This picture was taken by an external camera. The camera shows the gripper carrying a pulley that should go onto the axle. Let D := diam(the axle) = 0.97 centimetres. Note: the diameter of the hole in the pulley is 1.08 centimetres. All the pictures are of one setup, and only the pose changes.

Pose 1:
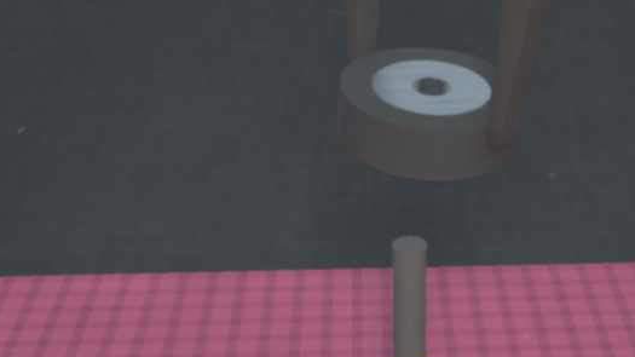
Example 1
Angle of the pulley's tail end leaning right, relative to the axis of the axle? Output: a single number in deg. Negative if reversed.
4.2

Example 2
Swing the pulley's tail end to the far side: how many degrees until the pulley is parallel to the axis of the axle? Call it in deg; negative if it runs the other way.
4.5

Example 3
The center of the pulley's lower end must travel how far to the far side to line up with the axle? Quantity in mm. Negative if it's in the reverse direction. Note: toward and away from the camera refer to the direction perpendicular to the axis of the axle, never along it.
-5.1

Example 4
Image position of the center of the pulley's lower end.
(426, 138)

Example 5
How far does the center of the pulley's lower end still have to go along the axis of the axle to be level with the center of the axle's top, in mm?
30.5 mm

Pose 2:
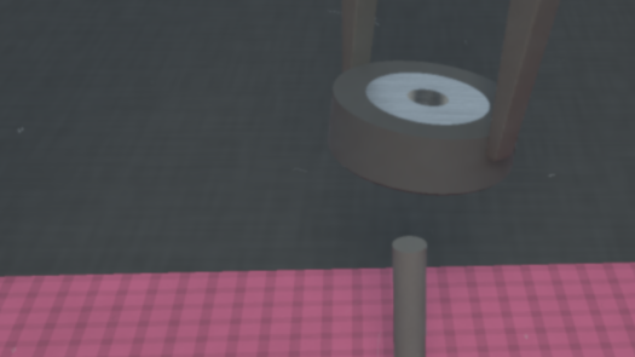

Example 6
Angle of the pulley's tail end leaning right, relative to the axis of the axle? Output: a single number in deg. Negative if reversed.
6.9

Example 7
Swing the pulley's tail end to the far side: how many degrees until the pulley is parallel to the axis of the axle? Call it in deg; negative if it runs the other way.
0.8

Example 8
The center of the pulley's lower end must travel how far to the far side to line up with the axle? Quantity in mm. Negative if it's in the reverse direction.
9.2

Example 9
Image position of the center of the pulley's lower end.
(420, 152)

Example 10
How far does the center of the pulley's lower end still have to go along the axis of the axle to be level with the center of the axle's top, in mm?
32.8 mm

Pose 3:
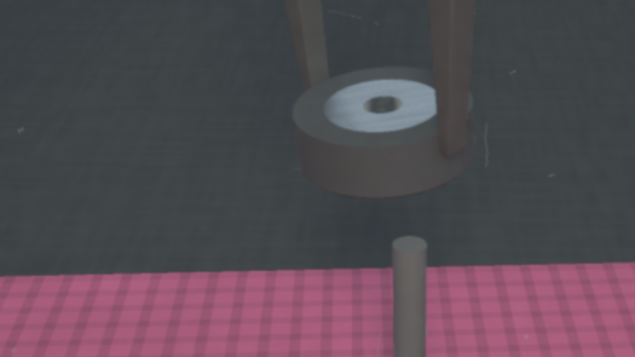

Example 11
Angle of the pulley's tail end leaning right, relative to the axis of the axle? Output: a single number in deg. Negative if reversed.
-4.0

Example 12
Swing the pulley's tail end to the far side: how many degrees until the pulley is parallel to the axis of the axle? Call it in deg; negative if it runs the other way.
3.1

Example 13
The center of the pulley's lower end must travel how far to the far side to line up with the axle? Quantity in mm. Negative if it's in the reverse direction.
-6.5

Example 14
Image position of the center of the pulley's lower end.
(387, 155)

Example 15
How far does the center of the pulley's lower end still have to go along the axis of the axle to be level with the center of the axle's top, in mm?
24.6 mm

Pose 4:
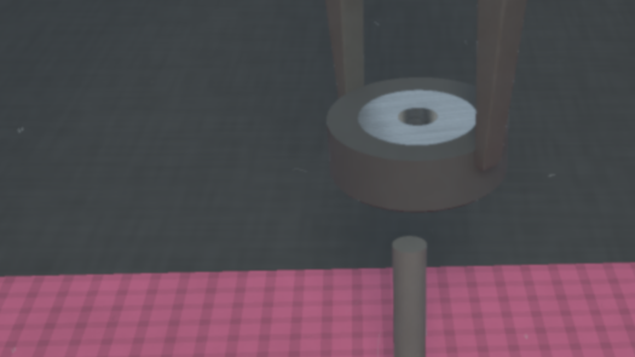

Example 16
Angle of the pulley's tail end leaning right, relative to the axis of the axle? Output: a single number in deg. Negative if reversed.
-1.0

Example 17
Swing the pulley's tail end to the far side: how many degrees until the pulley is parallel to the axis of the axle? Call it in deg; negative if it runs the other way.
3.8

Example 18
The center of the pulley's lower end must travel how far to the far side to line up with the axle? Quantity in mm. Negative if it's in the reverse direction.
-2.3

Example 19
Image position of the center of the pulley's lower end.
(418, 167)

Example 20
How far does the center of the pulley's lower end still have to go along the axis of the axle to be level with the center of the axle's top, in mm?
23.0 mm
